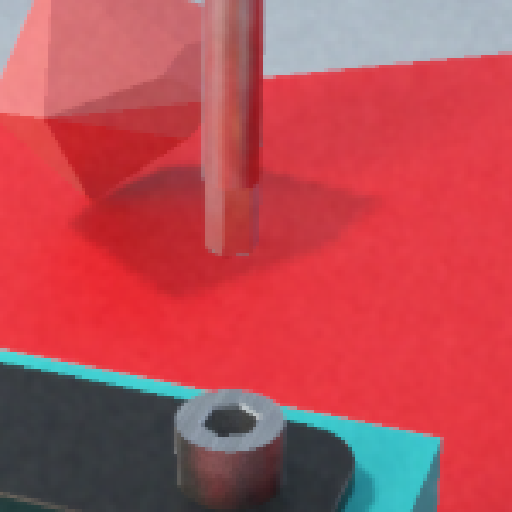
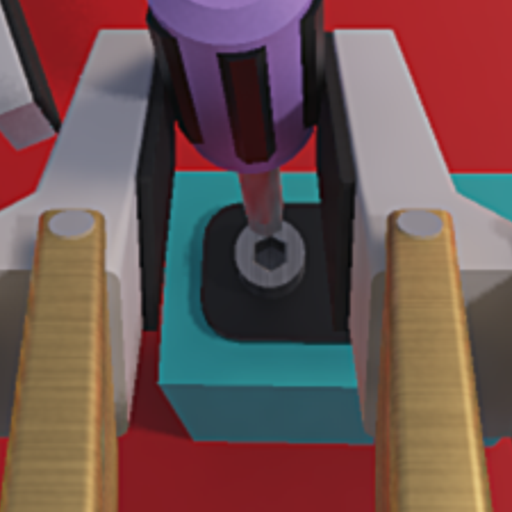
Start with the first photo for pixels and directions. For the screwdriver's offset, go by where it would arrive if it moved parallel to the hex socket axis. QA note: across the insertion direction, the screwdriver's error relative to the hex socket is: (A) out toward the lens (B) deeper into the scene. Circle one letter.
B
